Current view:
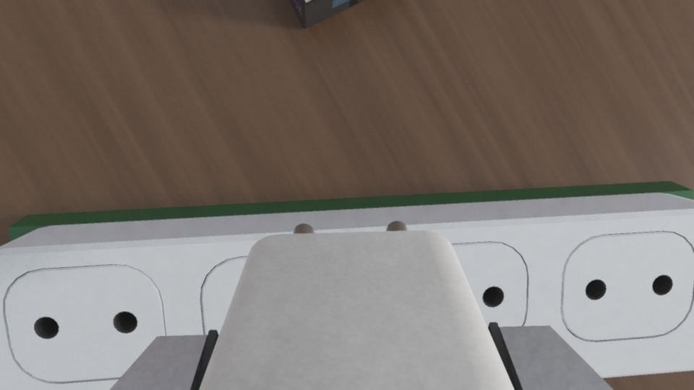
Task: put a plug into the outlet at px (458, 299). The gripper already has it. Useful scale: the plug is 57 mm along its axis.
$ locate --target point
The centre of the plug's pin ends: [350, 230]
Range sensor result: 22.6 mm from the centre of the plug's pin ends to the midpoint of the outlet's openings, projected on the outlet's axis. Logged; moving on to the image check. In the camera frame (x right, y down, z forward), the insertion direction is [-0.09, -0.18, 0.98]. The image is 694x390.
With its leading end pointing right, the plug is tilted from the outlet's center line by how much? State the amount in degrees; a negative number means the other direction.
4
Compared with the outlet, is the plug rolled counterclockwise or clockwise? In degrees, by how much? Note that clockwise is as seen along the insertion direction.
0°
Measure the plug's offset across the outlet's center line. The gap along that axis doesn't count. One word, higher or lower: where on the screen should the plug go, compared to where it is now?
lower
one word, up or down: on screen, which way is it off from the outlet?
up
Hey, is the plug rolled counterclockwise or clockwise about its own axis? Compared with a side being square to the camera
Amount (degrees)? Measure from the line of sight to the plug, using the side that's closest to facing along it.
0°
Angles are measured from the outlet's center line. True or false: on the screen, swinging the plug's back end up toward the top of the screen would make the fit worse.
False
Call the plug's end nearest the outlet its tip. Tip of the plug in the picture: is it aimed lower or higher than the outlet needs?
higher
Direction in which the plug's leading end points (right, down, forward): [-0.01, -0.37, 0.93]
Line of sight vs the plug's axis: 26°
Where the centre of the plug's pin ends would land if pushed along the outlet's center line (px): [342, 208]
